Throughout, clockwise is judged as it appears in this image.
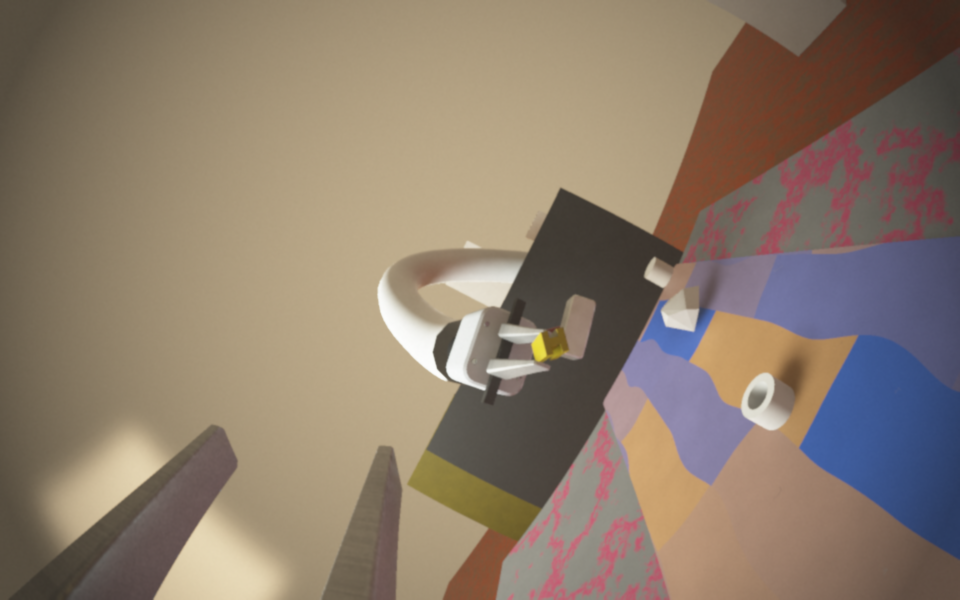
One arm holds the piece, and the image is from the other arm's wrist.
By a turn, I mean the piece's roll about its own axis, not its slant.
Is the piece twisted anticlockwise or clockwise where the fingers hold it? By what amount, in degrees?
Anticlockwise, 31°
